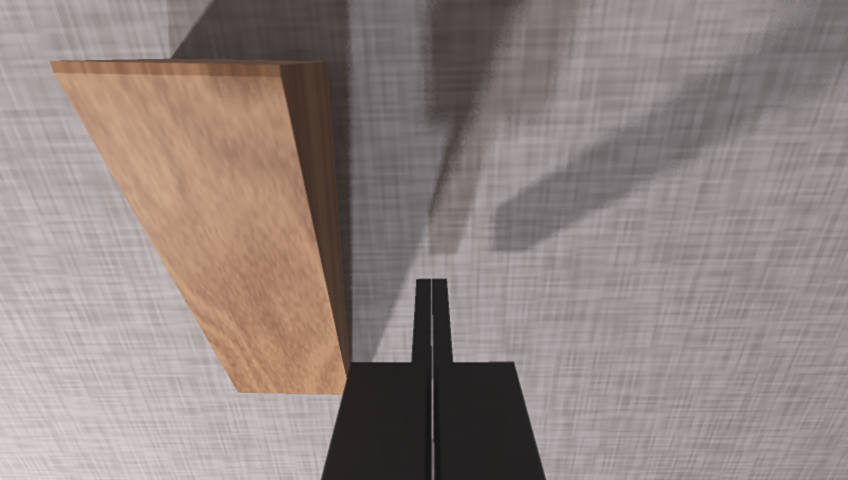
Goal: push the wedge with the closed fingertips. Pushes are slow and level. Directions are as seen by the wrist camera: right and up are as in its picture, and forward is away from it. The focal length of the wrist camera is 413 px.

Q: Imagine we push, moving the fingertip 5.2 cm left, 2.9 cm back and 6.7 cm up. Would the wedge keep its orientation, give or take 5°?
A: No

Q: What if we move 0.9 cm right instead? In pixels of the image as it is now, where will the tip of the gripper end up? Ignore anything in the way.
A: (463, 298)
